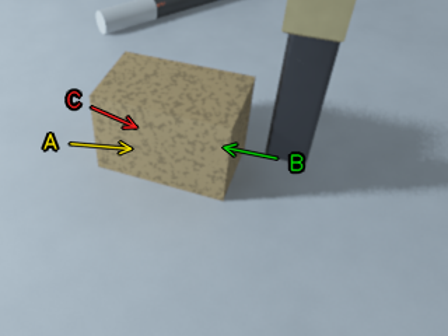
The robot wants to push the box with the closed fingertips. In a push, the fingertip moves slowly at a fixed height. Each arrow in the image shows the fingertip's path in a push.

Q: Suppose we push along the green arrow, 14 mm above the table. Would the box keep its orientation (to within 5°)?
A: Yes
